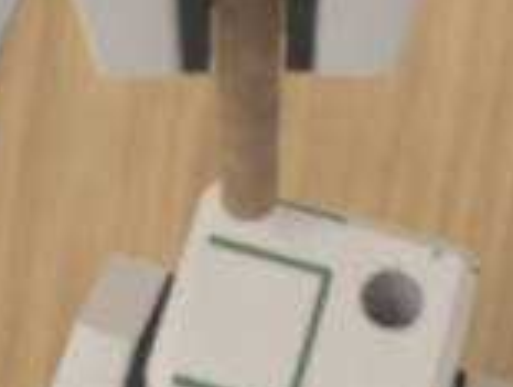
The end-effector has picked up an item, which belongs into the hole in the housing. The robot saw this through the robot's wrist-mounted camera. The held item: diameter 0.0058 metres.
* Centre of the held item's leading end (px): (248, 196)
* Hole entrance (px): (393, 297)
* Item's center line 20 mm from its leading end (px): (247, 99)
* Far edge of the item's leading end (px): (255, 171)
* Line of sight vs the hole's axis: 21°
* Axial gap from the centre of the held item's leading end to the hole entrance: 7 mm
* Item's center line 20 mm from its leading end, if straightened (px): (260, 111)
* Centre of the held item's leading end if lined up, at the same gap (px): (402, 272)
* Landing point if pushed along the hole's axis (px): (244, 223)
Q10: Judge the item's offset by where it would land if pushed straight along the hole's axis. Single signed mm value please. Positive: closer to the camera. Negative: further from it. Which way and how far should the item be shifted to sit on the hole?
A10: 4
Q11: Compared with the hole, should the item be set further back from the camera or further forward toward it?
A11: Further forward
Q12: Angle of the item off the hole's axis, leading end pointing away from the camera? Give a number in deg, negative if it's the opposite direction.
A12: -3
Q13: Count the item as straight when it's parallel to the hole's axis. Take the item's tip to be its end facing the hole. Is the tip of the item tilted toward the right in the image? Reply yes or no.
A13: yes
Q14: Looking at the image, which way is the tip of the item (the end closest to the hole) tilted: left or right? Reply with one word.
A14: right
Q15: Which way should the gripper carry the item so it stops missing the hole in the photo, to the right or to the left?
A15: It should carry it to the right.
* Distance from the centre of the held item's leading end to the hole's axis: 17 mm
